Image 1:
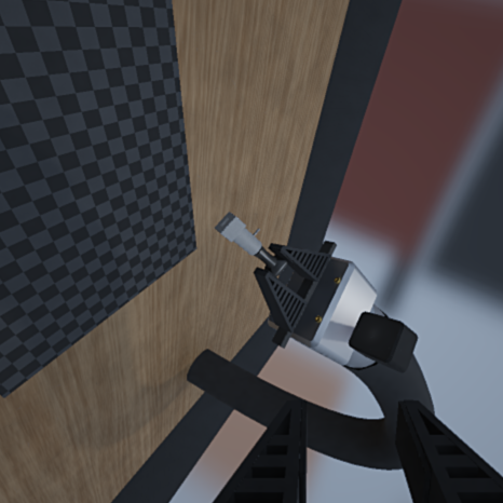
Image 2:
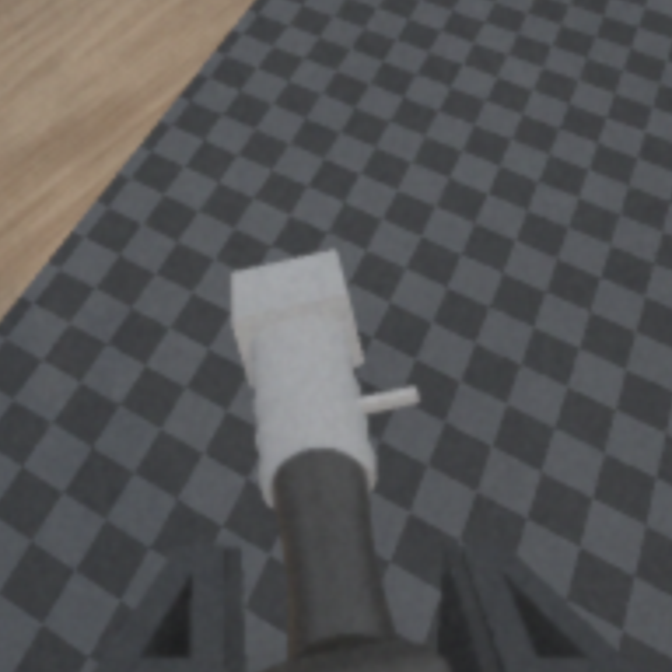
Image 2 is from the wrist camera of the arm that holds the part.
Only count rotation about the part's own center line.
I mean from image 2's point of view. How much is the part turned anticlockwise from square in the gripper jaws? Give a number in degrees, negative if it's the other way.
+14
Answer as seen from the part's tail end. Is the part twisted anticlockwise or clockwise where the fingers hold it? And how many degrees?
anticlockwise, 14 degrees
